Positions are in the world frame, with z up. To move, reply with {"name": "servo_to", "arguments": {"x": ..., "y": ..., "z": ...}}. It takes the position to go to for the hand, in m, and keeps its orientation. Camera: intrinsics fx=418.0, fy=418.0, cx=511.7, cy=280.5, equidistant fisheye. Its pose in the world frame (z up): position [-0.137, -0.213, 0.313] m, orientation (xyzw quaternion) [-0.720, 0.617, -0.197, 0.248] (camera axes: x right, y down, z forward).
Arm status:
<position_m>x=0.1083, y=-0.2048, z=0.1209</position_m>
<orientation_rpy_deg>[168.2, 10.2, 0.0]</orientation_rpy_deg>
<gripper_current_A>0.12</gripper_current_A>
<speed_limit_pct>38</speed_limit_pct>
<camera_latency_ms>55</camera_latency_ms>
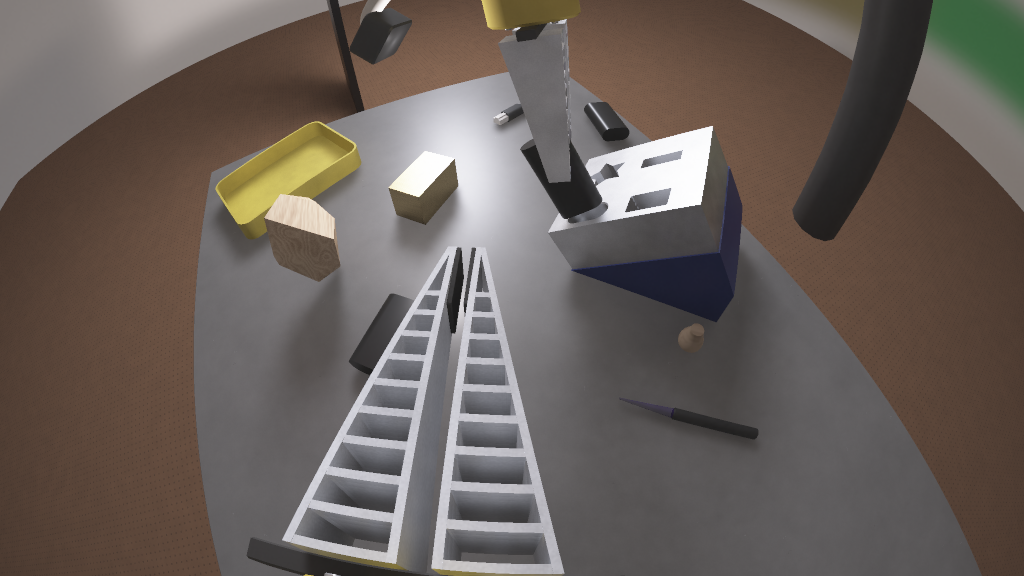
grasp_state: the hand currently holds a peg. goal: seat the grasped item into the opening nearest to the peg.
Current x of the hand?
0.1083
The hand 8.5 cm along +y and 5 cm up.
{"name": "servo_to", "arguments": {"x": 0.1083, "y": -0.1198, "z": 0.1709}}
